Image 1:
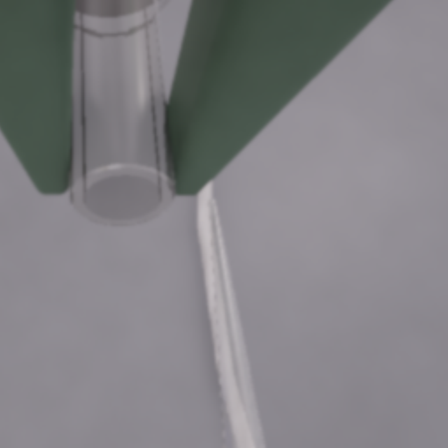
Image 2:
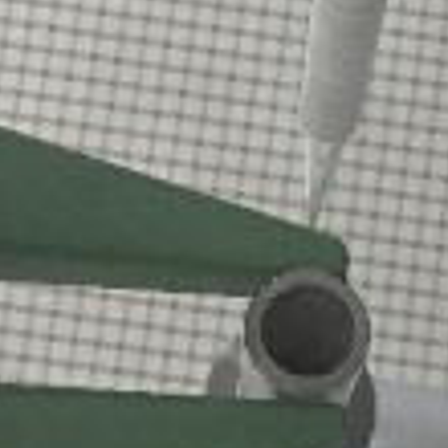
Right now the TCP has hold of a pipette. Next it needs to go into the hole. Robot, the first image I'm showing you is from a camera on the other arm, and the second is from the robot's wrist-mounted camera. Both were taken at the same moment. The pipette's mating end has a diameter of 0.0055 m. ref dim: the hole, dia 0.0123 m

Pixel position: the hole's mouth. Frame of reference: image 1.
(122, 198)
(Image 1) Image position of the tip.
(211, 200)
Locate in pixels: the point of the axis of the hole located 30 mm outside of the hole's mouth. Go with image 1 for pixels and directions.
(131, 380)
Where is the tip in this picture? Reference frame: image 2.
(311, 224)
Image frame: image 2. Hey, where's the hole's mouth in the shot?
(307, 329)
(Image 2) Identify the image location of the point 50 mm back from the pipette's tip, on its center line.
(333, 92)
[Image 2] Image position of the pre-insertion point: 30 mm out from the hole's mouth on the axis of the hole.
(321, 270)
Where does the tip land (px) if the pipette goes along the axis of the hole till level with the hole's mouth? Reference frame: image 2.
(311, 224)
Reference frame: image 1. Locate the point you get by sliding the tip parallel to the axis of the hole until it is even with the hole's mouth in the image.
(211, 199)
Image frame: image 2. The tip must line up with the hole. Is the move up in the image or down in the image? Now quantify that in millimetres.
Down, 14 mm
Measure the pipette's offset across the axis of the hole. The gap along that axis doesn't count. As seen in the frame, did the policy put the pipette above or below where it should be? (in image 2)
Above
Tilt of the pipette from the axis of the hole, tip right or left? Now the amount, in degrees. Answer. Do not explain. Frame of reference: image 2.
0°
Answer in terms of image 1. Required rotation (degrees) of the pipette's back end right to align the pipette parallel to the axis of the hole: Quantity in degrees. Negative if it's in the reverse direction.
0
